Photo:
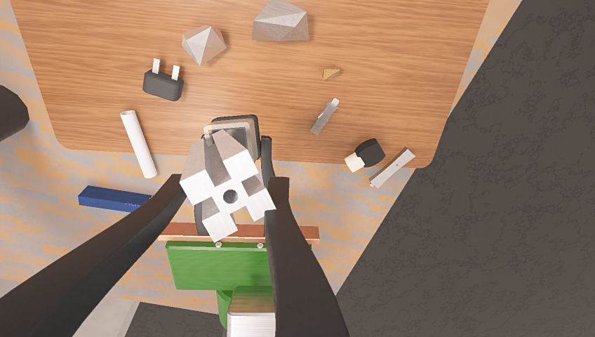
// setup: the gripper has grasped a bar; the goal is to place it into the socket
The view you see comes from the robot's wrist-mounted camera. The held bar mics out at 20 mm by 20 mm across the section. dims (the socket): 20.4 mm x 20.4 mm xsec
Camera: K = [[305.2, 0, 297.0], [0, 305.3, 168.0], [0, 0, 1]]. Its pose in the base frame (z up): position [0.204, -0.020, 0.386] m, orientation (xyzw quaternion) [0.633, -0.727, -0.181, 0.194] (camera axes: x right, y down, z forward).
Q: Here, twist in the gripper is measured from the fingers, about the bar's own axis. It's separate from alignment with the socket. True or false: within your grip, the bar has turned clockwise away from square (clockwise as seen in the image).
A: False
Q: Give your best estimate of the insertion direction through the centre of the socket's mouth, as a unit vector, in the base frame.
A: [-0.26, -0.01, -0.97]
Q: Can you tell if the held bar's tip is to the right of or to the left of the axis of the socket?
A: left
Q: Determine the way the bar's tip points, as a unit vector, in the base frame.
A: [-0.30, 0.28, -0.91]
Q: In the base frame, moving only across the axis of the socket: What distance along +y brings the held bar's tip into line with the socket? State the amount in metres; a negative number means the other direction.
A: -0.0082
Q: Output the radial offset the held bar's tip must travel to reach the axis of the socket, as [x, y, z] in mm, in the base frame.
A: [1.1, -8.2, -0.2]
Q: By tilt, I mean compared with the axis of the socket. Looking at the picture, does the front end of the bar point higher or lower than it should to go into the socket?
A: lower
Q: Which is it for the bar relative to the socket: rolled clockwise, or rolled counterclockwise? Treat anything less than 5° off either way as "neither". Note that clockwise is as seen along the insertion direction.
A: counterclockwise
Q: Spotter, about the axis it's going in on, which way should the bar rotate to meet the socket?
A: Clockwise
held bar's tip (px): (215,151)
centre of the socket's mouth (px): (229,146)
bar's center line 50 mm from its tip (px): (219,164)
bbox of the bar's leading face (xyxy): [191, 129, 237, 172]
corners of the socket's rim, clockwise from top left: (210,131), (243,128), (247,161), (215,163)
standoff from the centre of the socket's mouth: 0.0036 m
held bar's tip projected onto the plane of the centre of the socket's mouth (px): (216,149)
